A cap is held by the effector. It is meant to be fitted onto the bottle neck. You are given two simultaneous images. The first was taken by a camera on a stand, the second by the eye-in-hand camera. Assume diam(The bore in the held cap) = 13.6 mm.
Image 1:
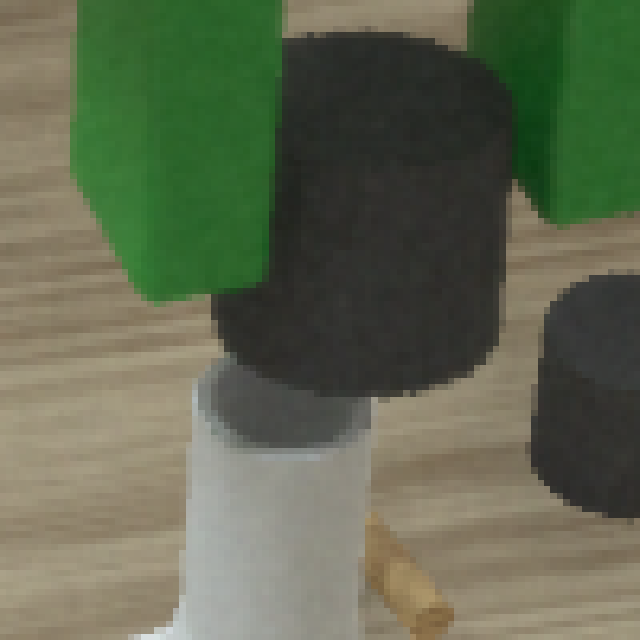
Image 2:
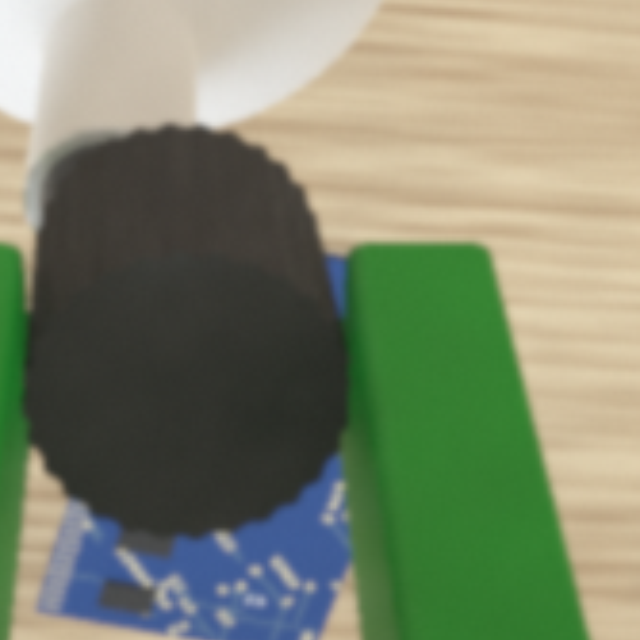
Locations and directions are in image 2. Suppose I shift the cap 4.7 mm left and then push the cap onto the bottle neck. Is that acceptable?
No. Swing the cap's back end 8° farther from the camera, pivoting on its leading end. Then make that move, and guide it straight on.
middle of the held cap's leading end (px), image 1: (355, 323)
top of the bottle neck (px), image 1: (284, 399)
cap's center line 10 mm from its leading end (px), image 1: (362, 195)
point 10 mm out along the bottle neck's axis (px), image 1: (293, 286)
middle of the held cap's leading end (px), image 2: (177, 253)
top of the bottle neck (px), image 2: (111, 202)
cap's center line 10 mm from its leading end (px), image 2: (183, 332)
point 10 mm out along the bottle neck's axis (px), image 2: (105, 291)
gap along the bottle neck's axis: 5.7 mm
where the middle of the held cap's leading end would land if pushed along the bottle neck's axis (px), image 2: (177, 203)
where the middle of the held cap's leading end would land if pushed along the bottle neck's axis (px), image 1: (349, 387)
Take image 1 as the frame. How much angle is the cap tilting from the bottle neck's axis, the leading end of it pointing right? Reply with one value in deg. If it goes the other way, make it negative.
1
